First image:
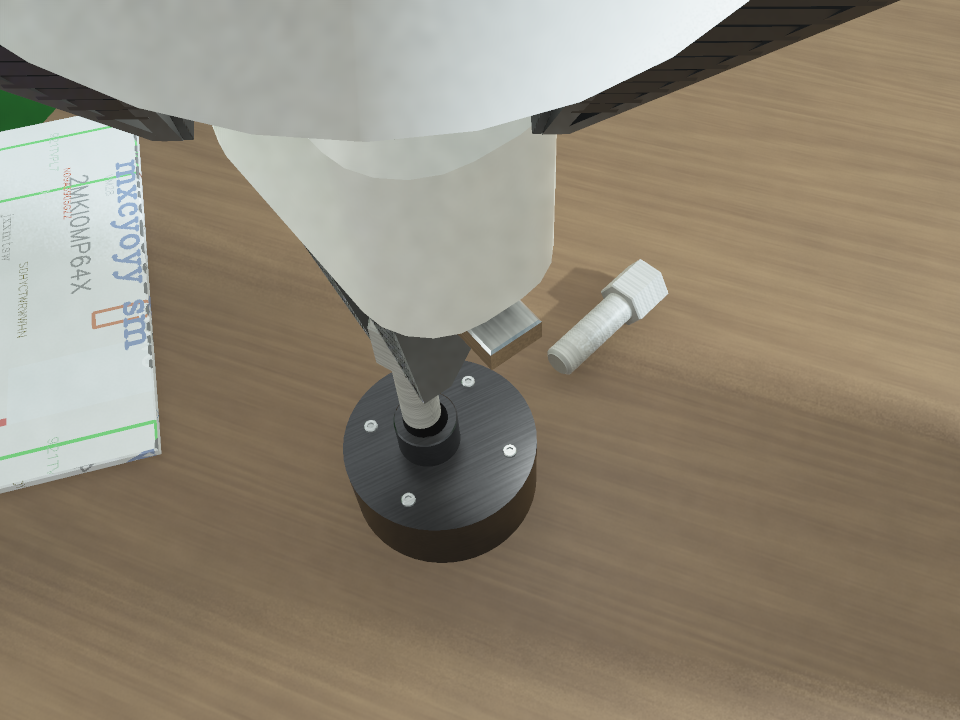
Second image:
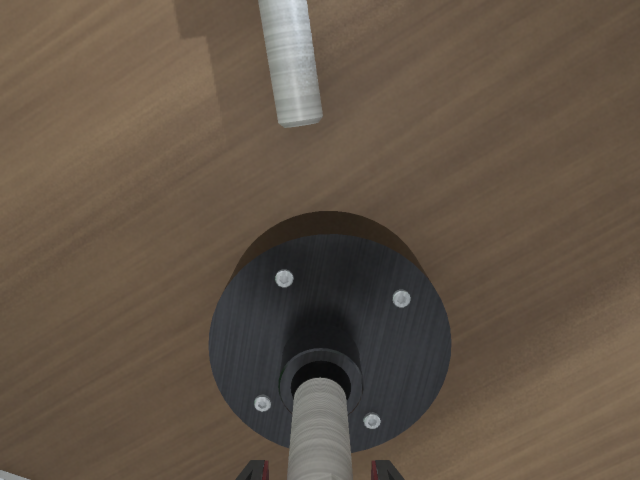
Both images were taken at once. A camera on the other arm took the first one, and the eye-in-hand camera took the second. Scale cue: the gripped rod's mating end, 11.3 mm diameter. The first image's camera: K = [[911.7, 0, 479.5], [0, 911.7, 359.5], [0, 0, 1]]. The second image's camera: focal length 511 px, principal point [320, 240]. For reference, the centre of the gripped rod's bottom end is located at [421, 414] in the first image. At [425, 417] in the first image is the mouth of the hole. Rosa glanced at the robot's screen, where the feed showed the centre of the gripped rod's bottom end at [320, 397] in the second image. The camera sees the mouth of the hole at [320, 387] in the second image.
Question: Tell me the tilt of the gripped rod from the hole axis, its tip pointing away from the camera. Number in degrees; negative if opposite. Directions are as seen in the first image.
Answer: 0
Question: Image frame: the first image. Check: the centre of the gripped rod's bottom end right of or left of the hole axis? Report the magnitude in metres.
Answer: 0.0008 m left
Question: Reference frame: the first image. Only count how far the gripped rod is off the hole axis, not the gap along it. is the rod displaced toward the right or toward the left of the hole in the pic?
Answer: toward the left
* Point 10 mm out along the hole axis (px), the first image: [421, 400]
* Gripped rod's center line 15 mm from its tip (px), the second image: [319, 442]
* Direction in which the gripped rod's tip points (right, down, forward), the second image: [0.00, -0.26, 0.96]
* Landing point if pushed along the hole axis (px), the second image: [320, 390]
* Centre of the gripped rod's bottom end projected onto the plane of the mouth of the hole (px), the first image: [422, 418]
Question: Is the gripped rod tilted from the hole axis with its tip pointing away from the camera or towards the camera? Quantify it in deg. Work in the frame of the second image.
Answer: 0°
